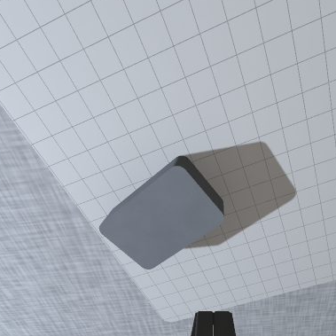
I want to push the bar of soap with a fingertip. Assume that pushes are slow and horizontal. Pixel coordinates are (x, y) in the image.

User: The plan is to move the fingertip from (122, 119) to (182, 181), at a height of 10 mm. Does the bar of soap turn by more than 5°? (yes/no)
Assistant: yes
